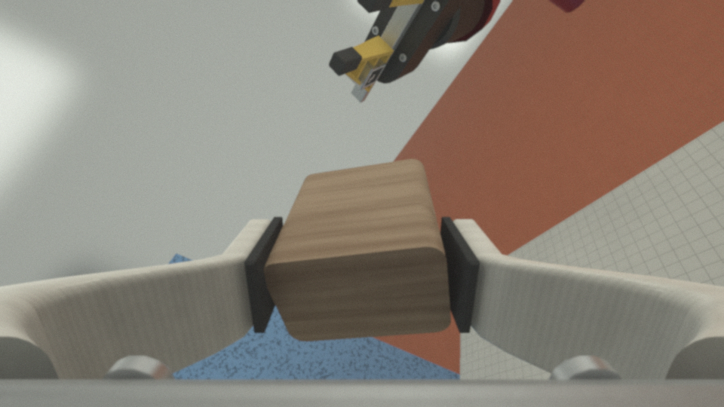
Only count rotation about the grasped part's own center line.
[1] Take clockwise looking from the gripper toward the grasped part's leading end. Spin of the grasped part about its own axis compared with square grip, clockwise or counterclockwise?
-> Counterclockwise
